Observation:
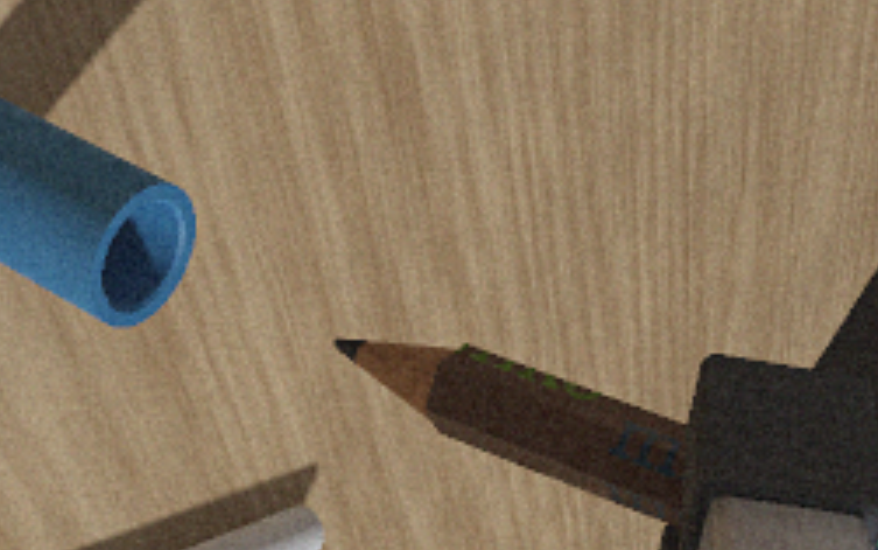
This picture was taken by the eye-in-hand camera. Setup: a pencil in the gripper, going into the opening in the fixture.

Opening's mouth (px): (144, 256)
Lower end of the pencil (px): (336, 342)
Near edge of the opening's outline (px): (114, 241)
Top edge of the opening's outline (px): (170, 206)
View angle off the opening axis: 54 degrees
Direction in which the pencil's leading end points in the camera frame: [-0.90, -0.30, 0.33]
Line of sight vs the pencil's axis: 57 degrees
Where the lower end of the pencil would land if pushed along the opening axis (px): (160, 251)
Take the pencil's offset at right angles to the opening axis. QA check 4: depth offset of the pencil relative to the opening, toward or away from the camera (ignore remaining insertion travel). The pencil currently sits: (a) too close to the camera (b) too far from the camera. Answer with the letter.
b
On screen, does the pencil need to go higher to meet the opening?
No
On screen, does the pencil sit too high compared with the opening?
Yes
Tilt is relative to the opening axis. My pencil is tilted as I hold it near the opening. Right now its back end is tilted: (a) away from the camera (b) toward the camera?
b
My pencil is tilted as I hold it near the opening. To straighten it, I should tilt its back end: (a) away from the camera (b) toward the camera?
a
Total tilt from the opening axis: 6 degrees
